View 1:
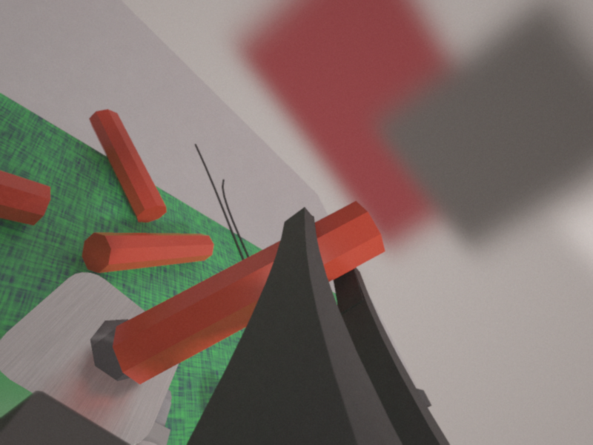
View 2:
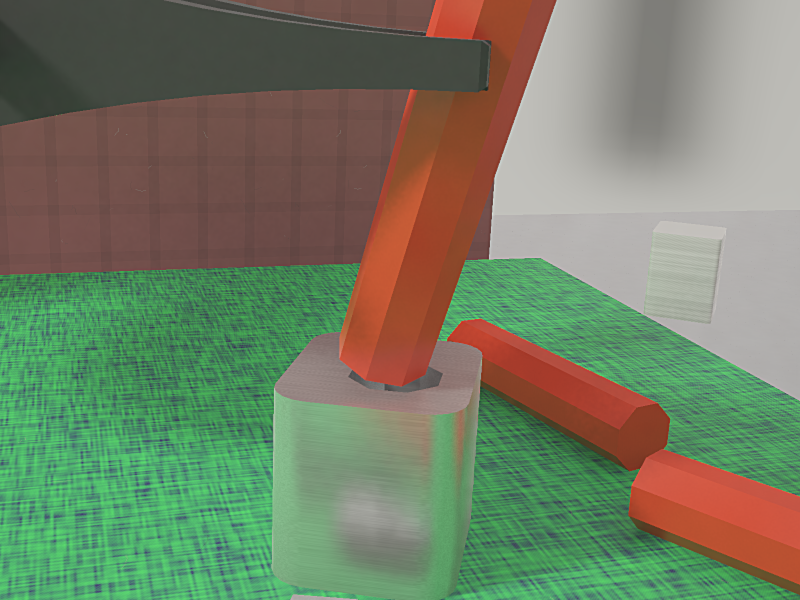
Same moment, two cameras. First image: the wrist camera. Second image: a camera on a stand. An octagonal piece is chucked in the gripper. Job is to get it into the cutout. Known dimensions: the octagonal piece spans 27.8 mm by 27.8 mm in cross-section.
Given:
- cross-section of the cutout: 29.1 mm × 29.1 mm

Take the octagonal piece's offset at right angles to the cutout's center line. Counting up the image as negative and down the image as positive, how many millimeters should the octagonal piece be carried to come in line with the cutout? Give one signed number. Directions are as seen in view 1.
-4.9 mm
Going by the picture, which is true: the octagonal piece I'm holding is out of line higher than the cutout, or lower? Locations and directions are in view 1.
lower
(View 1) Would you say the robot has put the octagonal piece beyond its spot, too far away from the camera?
No
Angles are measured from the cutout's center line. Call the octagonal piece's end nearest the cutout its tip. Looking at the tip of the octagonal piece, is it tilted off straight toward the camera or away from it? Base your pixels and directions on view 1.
Toward
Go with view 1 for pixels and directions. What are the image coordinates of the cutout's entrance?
(122, 347)
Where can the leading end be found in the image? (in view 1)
(134, 352)
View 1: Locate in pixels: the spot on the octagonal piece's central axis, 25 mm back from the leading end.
(183, 325)
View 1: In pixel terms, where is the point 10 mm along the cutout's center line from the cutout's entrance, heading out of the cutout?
(136, 337)
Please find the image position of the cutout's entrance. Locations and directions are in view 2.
(396, 375)
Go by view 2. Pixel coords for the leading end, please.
(382, 356)
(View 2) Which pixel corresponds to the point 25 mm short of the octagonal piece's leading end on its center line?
(402, 292)
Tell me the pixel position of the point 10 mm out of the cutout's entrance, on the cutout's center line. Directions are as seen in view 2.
(397, 345)
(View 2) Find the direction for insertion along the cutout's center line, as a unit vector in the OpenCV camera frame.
[-0.05, 0.96, 0.27]
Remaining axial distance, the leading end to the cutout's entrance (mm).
7.3 mm
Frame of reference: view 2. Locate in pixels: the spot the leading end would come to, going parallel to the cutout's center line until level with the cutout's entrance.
(381, 377)
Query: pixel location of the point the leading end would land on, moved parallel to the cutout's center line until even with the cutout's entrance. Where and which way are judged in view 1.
(124, 359)
